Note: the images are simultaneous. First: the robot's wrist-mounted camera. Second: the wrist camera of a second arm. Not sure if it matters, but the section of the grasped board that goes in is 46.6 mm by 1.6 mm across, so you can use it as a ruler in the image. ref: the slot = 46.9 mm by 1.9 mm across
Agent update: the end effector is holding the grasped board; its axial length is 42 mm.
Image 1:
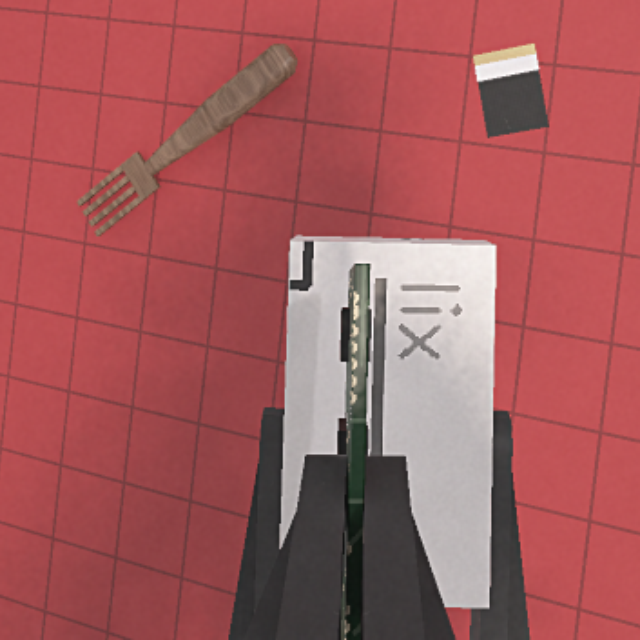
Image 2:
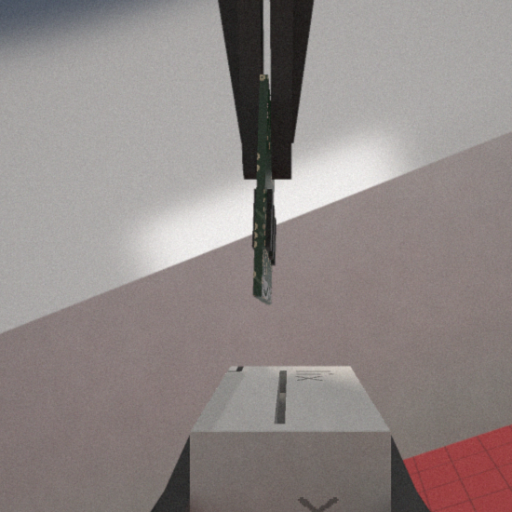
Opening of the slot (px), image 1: [376, 428]
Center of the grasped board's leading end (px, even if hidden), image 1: [349, 441]
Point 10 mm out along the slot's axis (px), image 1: [377, 444]
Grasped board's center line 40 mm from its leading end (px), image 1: [355, 502]
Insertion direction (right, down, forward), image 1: [-0.05, 0.07, 1.00]
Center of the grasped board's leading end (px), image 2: [263, 301]
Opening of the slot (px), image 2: [281, 391]
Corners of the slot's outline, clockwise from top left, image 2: [279, 370], [286, 370], [285, 423], [274, 423]
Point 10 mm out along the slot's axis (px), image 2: [281, 345]
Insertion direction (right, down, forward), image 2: [0.00, 1.00, 0.00]
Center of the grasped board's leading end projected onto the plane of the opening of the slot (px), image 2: [263, 388]
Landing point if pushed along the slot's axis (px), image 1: [351, 410]
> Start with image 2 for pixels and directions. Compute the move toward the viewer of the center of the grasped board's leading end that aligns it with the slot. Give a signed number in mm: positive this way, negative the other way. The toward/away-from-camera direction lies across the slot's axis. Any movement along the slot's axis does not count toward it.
2.8
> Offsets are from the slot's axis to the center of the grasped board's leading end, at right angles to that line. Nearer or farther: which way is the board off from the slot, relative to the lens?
Farther
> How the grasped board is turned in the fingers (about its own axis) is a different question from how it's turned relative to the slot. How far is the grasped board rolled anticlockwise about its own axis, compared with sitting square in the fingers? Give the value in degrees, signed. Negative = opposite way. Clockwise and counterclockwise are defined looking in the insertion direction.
0
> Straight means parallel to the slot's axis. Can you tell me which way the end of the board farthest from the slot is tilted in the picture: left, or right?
Right
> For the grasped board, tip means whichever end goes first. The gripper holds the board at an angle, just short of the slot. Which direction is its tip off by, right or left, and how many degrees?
Left, 2 degrees
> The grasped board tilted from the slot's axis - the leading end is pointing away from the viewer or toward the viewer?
Toward
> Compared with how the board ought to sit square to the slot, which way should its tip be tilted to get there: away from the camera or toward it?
Away from the camera
